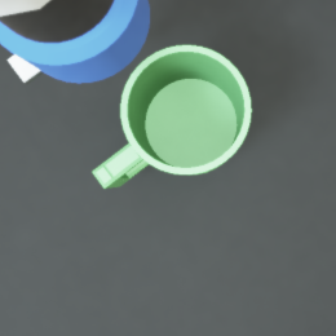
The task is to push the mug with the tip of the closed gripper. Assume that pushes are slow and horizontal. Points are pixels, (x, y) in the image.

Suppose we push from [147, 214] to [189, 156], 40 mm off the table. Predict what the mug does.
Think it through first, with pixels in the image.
In the image, it goes mostly up.
The center of mass is at [181, 124].
The push's line passes right of the center of mass.
Pushing up, right of the center of mass, turns it counterclockwise.
Answer: It slides, and turns counterclockwise by about 25° (seen from above).
